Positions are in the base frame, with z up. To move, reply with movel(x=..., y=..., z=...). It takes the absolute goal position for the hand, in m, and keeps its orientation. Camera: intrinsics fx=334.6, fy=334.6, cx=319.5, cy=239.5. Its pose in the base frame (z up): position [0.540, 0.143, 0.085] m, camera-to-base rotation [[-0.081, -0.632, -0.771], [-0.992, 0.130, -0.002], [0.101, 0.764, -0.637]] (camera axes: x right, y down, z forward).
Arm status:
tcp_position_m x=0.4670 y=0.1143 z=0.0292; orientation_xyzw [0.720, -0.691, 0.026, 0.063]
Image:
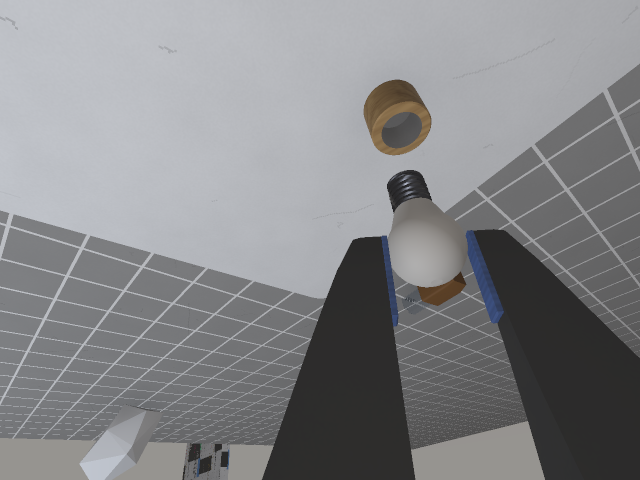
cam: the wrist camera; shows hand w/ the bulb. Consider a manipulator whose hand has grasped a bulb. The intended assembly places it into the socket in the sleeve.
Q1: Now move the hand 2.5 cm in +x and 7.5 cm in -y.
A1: movel(x=0.4920, y=0.0393, z=0.0292)

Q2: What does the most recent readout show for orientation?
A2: [0.720, -0.691, 0.026, 0.063]
